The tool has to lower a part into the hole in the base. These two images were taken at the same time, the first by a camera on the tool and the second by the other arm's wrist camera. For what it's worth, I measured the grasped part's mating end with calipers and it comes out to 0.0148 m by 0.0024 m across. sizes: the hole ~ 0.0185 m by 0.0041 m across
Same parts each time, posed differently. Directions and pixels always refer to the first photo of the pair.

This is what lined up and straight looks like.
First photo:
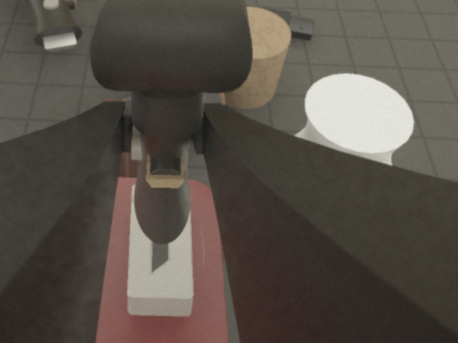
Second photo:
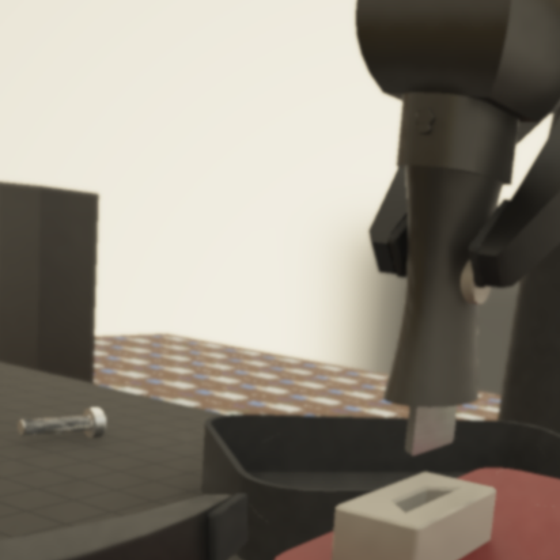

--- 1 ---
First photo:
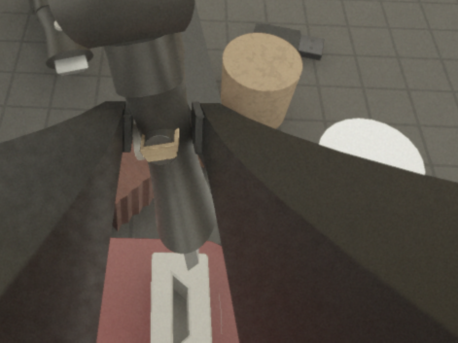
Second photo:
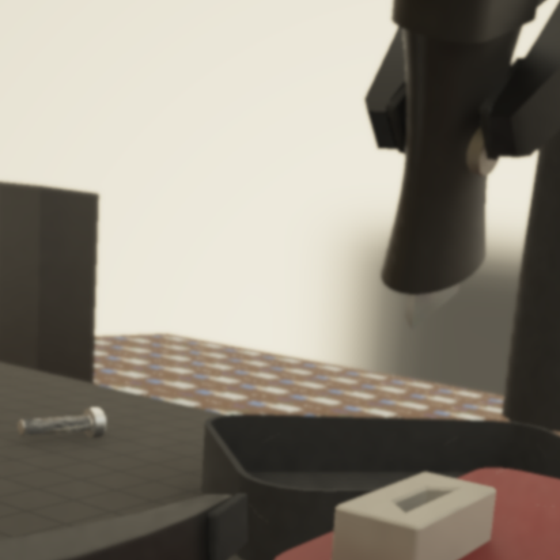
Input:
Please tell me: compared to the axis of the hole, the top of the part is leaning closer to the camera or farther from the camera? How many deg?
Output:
farther, 23 deg

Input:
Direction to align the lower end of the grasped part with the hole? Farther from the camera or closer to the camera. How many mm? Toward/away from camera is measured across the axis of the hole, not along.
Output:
closer, 2.0 mm

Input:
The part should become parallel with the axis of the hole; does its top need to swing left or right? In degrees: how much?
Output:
right, 16 deg
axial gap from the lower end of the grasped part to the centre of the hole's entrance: 30.8 mm

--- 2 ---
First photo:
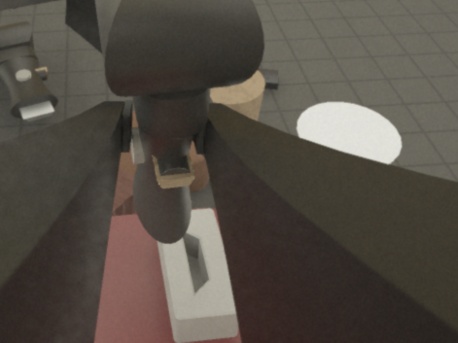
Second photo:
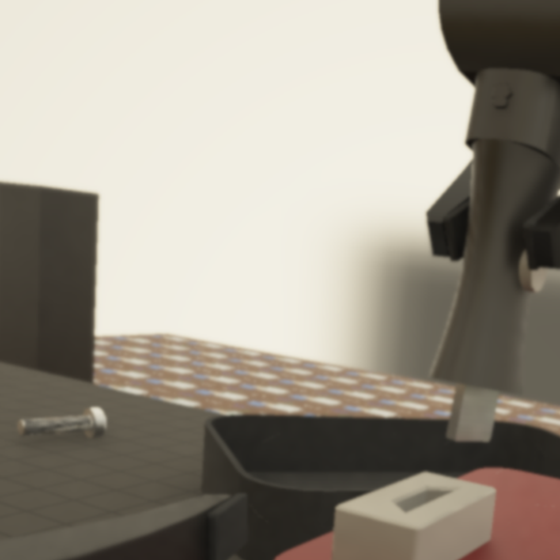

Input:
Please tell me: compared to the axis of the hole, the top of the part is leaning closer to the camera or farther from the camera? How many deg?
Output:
closer, 9 deg

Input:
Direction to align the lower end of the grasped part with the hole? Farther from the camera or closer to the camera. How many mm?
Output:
closer, 1.6 mm

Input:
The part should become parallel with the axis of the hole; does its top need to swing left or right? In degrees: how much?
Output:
left, 1 deg
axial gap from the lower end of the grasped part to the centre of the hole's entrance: 11.6 mm
